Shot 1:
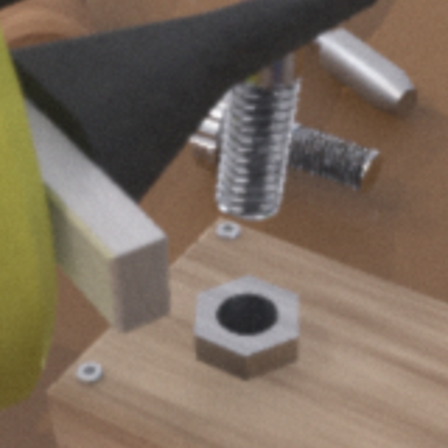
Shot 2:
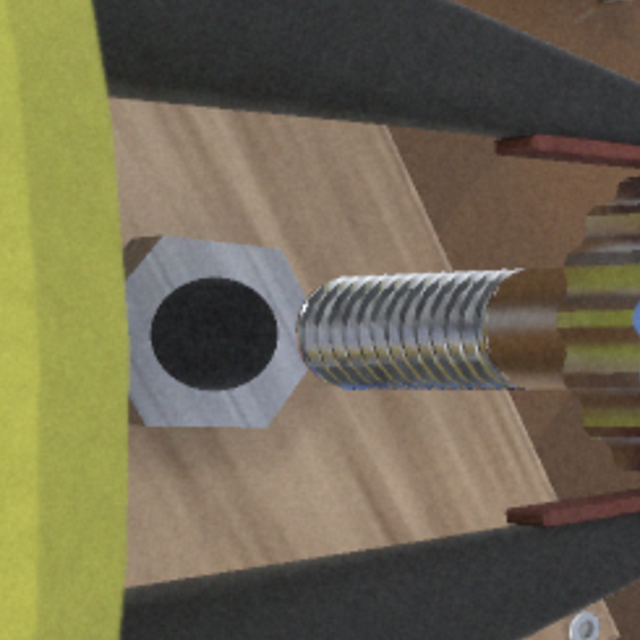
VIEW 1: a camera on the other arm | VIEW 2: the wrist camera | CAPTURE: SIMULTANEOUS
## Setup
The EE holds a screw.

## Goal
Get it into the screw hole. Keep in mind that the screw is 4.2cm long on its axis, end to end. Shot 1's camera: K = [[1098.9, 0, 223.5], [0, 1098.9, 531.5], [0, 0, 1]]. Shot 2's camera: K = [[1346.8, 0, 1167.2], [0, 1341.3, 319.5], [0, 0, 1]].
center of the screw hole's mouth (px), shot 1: [247, 314]
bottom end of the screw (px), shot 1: [247, 204]
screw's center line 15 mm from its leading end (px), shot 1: [260, 111]
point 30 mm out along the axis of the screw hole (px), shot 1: [247, 160]
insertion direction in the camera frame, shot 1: [0.02, 0.60, 0.80]
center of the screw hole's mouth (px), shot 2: [216, 334]
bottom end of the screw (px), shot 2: [347, 333]
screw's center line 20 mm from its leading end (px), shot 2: [524, 329]
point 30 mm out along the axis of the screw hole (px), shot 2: [400, 332]
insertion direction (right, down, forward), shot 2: [-0.86, 0.01, 0.51]
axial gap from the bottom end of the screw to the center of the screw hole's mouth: 22 mm
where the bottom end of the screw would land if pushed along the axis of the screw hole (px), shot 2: [216, 334]
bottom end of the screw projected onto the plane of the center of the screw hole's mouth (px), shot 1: [247, 314]
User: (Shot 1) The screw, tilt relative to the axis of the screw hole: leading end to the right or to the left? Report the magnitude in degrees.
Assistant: 7.1° left
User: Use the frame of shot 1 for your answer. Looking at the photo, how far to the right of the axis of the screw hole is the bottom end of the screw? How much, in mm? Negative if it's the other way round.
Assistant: 0
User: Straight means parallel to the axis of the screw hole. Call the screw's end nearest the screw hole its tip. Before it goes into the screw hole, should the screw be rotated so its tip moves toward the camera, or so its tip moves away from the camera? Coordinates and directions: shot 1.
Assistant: It should be rotated so its tip moves away from the camera.
